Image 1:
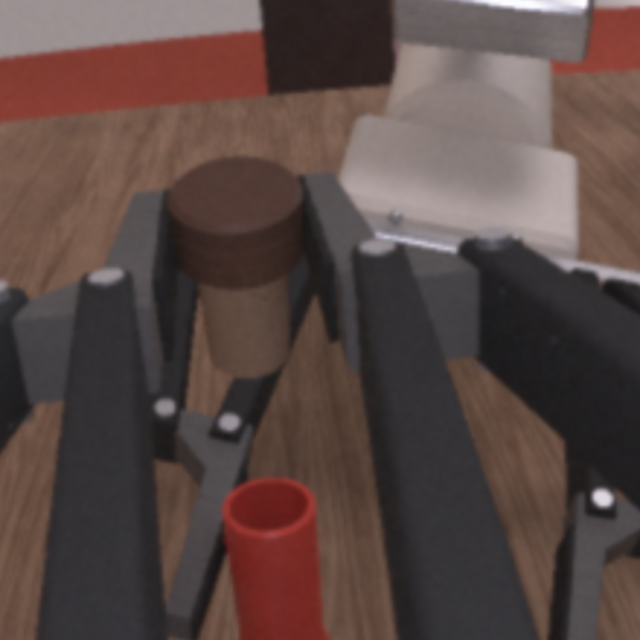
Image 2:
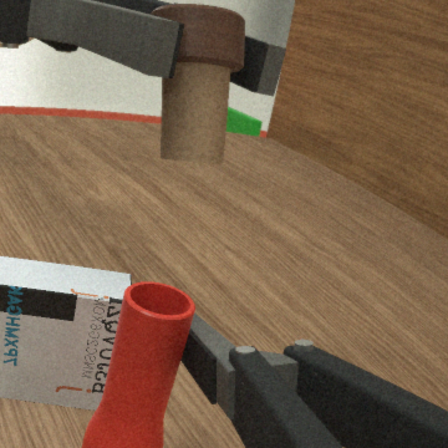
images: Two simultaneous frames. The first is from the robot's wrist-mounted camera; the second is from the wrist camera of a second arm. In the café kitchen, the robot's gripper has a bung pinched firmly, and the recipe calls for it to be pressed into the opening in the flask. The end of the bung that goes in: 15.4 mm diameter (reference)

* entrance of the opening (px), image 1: [268, 505]
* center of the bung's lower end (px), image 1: [249, 349]
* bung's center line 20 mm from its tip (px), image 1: [241, 262]
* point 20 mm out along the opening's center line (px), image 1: [260, 423]
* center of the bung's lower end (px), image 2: [191, 160]
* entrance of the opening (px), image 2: [160, 298]
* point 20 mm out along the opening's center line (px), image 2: [176, 227]
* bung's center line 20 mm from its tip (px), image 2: [196, 75]
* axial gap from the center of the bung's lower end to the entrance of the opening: 36.7 mm
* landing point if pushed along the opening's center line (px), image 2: [160, 297]
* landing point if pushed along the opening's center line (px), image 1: [266, 507]

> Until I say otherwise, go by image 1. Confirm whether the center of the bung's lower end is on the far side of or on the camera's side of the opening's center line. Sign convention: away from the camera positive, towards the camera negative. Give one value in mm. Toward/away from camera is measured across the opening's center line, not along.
-0.6

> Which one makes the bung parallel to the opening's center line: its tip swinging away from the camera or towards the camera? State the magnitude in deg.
13° towards

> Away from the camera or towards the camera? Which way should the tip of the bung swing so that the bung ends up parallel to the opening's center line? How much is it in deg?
13° towards

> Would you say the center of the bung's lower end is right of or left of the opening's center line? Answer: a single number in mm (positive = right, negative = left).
-0.5

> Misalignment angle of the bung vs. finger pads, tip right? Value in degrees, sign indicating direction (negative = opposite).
-1
